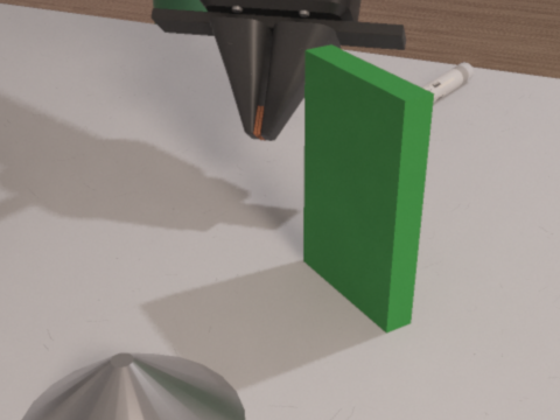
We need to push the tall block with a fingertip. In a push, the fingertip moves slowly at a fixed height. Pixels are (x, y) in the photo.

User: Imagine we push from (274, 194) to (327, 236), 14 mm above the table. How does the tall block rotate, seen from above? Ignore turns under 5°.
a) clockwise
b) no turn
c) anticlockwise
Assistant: b
